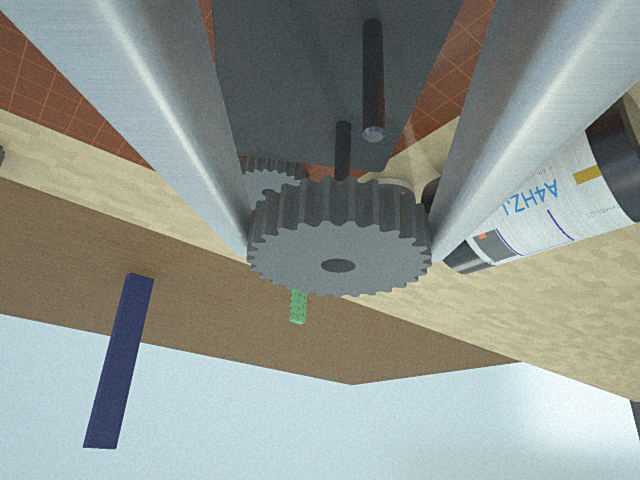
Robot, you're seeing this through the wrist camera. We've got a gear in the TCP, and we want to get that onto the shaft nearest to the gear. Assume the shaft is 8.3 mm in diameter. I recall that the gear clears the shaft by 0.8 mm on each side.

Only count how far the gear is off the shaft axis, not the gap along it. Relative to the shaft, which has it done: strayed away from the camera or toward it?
toward

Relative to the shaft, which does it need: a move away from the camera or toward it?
away

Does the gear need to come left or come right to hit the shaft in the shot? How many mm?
Right, 11.2 mm
